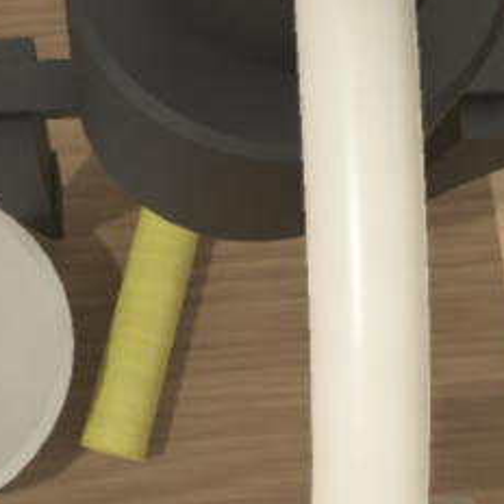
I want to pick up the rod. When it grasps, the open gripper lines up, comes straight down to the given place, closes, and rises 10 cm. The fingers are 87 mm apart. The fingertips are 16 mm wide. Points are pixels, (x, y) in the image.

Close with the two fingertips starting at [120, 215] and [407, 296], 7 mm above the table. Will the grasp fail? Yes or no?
No
